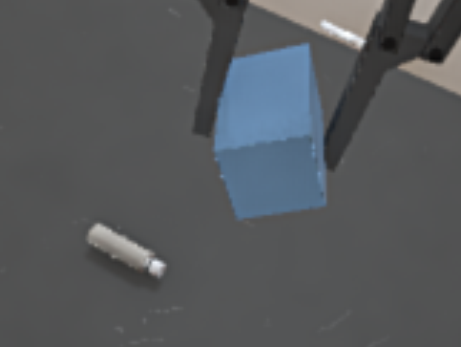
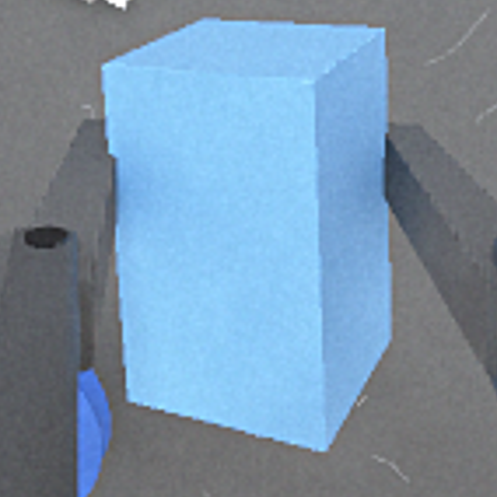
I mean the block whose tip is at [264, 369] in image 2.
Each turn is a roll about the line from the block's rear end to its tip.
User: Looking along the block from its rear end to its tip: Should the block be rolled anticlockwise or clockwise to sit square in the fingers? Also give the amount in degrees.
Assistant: anticlockwise, 28°
